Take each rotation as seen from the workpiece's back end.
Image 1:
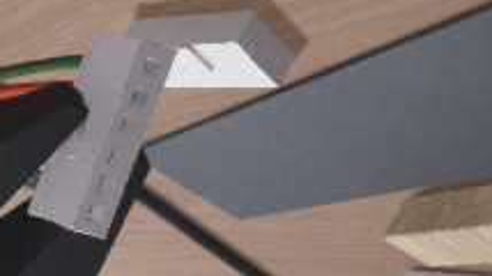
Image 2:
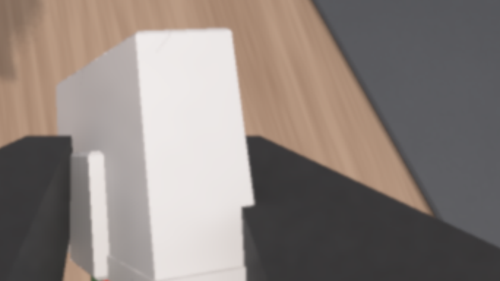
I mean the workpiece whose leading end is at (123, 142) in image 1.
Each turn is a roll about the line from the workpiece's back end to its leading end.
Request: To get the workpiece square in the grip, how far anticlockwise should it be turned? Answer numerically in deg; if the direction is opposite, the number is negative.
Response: 17.6
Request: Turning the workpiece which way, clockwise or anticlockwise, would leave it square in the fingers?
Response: anticlockwise
